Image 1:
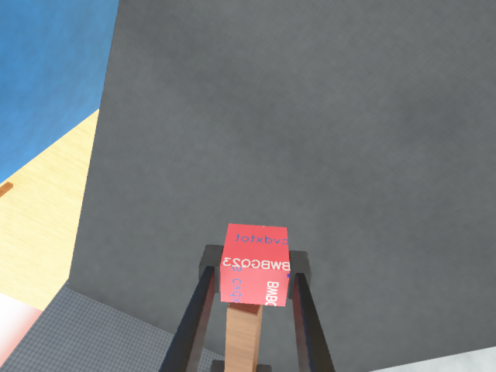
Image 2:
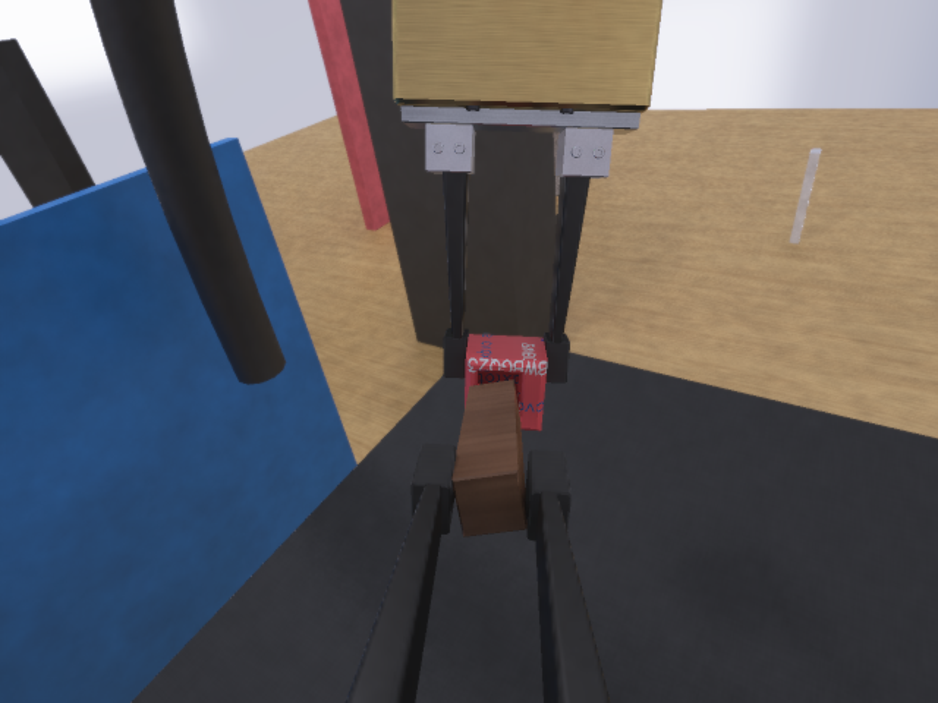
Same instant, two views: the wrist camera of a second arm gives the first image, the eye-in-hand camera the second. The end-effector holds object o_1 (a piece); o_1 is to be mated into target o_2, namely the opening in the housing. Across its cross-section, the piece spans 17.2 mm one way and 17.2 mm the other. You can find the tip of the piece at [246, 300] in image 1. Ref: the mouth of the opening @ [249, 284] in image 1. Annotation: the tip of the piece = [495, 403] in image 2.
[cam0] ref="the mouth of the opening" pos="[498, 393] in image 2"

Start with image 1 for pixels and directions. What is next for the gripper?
Swing the piece's back end 8.4° further from the camera, pivoting on its leading end. Twist it 12.3° clockwise, as seen from its back end. Shift the piece 1 mm to the right and 2 mm further from the camera. Then guide it straight in.

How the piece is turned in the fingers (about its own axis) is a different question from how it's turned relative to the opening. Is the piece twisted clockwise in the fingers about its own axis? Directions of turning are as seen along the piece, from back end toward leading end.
no
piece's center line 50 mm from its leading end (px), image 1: [241, 362]
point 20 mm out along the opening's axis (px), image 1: [248, 307]
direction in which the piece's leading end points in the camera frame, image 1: [0.06, -0.93, -0.36]
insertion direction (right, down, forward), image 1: [0.03, -0.87, -0.49]
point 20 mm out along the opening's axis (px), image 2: [498, 418]
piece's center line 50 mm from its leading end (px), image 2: [492, 462]
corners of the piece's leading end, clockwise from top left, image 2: [471, 386], [512, 380], [518, 419], [478, 425]
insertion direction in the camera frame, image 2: [0.05, -0.40, 0.91]
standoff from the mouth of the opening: 12 mm
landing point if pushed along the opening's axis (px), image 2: [495, 389]
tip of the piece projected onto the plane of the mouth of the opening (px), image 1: [246, 286]

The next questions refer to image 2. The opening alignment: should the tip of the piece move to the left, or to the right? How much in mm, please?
right, 1 mm
